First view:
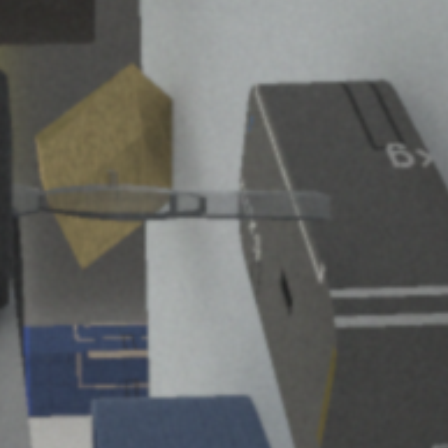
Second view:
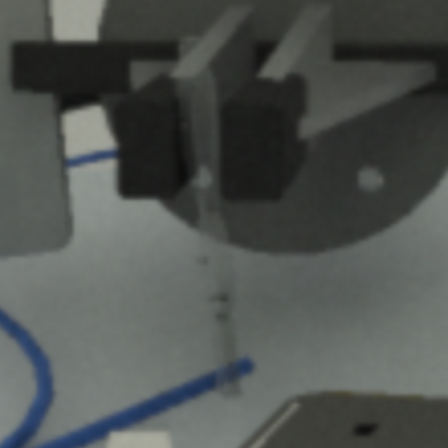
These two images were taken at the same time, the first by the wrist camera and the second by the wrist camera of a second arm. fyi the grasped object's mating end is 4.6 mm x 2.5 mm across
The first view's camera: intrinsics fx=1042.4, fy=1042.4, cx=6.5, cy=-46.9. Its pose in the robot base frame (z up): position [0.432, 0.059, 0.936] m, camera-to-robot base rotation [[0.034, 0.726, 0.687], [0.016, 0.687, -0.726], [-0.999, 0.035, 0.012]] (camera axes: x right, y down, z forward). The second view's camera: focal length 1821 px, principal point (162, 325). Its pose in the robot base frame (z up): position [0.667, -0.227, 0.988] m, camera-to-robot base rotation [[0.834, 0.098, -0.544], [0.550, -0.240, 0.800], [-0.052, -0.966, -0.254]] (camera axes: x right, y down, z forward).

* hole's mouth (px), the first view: (285, 292)
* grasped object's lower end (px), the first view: (323, 205)
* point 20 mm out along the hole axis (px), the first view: (119, 297)
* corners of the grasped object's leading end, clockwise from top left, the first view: (315, 191), (330, 195), (331, 221), (316, 216)
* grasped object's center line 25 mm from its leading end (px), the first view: (75, 201)
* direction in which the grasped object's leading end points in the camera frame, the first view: [1.00, 0.02, 0.02]
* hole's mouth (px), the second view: (364, 429)
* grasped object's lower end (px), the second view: (229, 393)
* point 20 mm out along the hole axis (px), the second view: (361, 295)
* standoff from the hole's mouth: 1.0 mm
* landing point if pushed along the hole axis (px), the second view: (230, 399)
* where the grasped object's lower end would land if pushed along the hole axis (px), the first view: (333, 205)
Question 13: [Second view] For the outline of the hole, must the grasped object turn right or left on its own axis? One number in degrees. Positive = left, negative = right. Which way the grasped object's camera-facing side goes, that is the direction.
39
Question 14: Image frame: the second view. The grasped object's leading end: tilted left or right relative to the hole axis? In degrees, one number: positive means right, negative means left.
4
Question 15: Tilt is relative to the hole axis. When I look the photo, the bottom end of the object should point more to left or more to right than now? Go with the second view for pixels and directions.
left
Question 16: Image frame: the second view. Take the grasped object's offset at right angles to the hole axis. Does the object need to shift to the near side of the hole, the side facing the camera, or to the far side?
near
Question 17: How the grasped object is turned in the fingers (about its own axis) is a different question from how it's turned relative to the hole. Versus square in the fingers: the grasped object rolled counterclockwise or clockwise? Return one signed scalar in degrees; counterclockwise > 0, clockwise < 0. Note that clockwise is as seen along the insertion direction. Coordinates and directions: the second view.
29
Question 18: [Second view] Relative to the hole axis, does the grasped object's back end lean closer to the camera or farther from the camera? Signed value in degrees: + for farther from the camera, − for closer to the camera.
1
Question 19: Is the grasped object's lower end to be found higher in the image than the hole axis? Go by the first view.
yes
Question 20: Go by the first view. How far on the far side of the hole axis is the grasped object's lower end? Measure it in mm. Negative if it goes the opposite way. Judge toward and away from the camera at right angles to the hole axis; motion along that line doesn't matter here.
-24.2
